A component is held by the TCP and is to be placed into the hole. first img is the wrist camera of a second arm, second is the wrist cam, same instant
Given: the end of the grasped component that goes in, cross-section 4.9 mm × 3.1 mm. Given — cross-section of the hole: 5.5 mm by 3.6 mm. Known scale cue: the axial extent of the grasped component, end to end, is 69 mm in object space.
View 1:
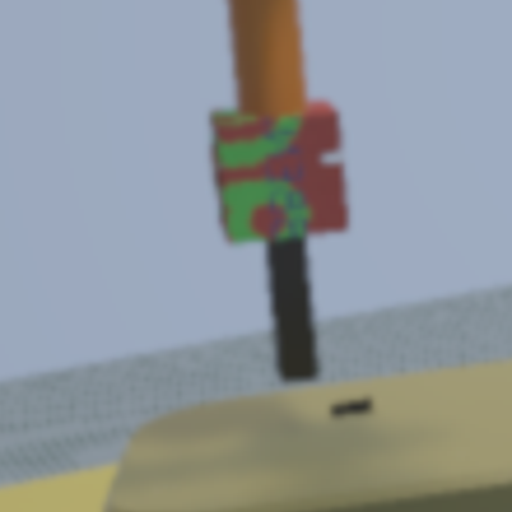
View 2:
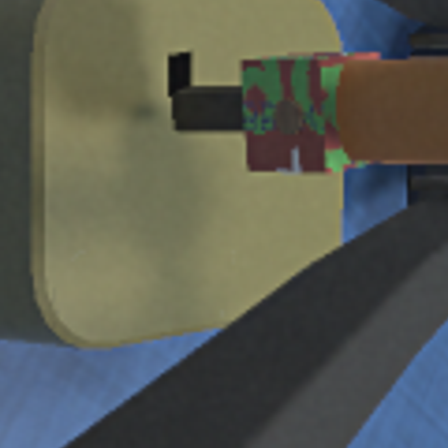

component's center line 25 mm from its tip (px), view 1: (269,71)
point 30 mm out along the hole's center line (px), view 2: (409,73)
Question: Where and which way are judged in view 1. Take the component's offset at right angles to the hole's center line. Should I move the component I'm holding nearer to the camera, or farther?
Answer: I should move it farther.
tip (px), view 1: (297,376)
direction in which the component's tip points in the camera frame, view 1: [0.08, 0.99, 0.09]
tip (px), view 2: (181,110)
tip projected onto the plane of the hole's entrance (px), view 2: (153,110)
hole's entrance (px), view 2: (180,75)
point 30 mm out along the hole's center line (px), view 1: (307,50)
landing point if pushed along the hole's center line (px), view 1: (303,424)
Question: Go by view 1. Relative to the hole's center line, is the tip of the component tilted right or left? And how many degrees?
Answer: left, 1.8°
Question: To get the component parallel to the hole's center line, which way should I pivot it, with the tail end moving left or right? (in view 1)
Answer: left
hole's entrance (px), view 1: (351,407)
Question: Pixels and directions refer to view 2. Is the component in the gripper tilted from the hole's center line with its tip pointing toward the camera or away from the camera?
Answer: toward
